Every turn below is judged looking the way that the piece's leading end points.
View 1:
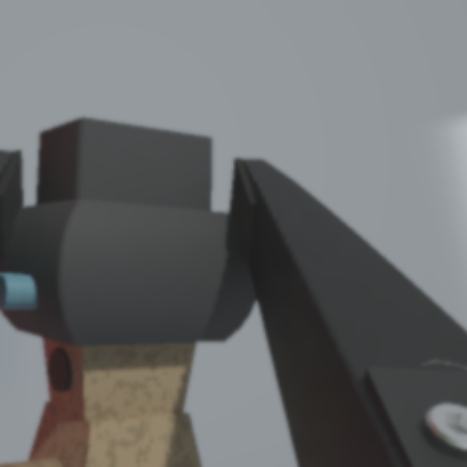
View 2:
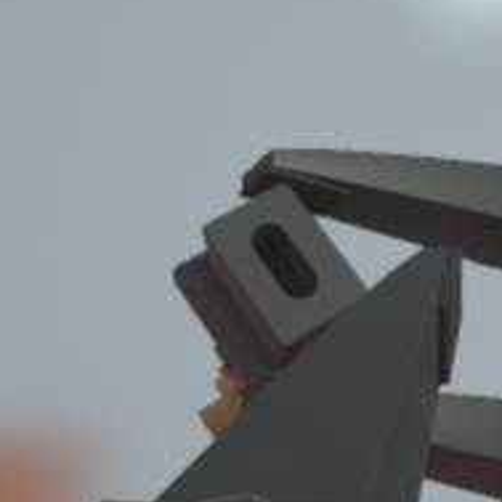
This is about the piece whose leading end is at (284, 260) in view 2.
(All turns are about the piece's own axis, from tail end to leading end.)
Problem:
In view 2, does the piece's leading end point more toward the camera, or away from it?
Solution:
Toward

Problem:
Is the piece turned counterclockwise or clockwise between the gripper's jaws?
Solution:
Clockwise
